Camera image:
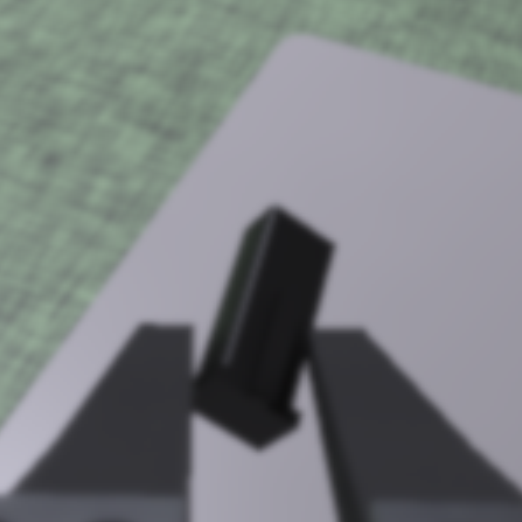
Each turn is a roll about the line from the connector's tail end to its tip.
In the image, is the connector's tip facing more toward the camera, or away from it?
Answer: away
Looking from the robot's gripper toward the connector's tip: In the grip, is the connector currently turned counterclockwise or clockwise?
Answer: clockwise
